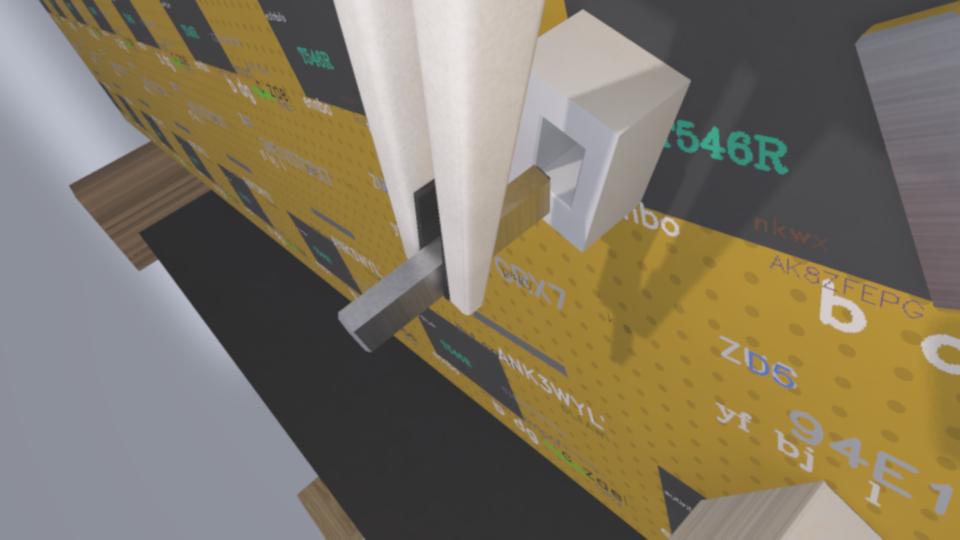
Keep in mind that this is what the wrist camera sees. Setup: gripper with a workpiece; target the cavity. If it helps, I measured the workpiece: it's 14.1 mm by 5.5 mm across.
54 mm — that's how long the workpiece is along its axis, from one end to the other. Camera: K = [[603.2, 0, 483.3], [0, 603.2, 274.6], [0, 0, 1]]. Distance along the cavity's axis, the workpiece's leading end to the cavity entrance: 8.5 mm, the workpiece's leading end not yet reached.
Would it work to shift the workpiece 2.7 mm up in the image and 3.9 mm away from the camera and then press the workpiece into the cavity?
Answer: No. Tilt the workpiece's back end 10° toward the camera, pivoting on its tip. Then make that move, and guide it straight in.
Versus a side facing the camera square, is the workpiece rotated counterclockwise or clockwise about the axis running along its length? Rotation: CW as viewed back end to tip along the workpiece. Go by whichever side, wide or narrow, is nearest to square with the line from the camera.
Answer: counterclockwise
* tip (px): [544, 187]
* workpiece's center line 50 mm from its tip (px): [367, 324]
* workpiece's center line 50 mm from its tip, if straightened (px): [369, 321]
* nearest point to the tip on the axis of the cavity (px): [530, 183]
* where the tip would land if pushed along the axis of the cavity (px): [569, 168]
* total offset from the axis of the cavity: 4.8 mm
